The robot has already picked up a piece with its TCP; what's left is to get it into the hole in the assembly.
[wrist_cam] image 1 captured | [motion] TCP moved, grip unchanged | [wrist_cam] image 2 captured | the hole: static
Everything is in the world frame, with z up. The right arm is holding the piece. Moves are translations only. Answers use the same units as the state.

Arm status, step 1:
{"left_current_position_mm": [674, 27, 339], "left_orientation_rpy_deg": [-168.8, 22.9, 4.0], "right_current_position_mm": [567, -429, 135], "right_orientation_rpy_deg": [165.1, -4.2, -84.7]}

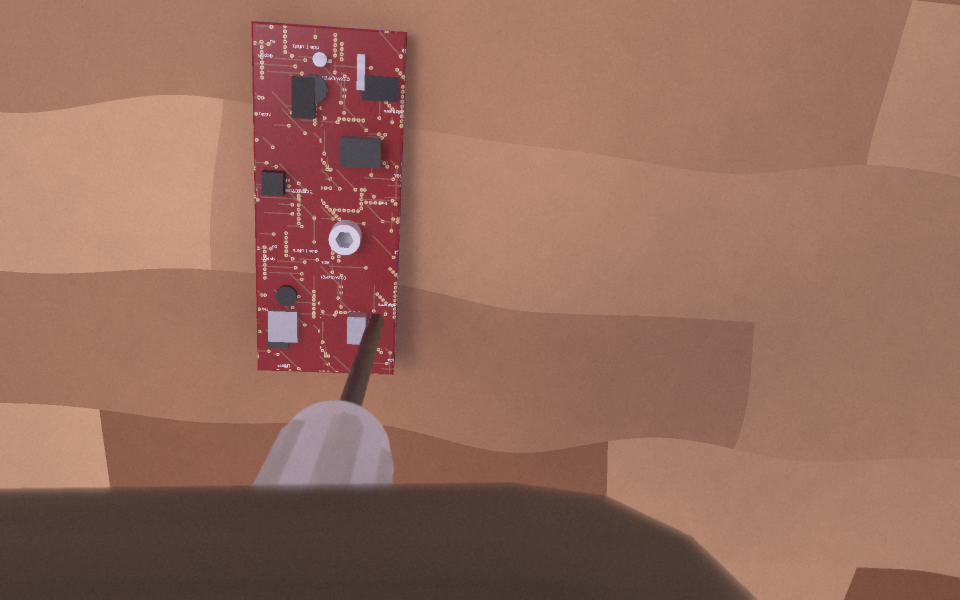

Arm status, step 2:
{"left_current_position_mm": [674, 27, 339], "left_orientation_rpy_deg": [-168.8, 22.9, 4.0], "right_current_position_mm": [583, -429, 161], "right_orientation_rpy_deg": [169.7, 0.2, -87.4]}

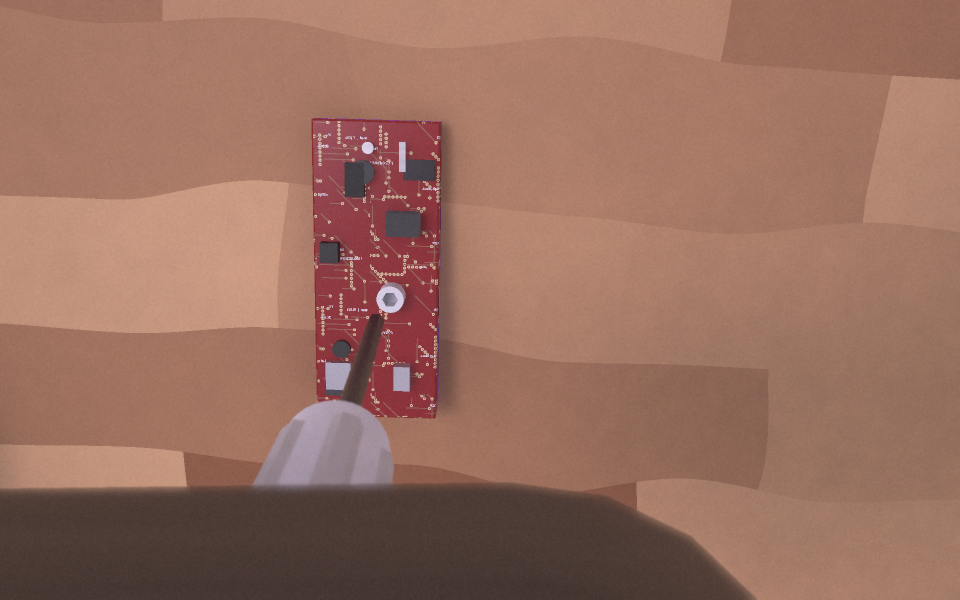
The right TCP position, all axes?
[583, -429, 161]
